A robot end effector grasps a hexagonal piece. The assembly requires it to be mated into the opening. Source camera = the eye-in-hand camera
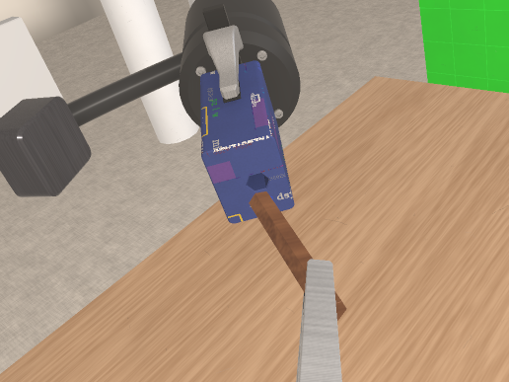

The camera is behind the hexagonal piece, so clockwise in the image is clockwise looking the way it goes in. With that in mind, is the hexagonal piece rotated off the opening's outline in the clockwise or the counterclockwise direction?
It's rotated off in the clockwise direction.
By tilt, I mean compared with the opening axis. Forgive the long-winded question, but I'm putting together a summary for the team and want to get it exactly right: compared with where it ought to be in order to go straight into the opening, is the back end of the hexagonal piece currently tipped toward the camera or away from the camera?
Toward
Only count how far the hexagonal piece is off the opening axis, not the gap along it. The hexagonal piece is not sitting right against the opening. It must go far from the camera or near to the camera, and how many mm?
Far from the camera, by 8.0 mm.
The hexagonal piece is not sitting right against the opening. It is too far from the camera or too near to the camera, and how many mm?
Too near to the camera, by 8.0 mm.
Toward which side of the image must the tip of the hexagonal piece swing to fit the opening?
Right
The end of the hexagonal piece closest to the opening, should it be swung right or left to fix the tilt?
It should be swung right.
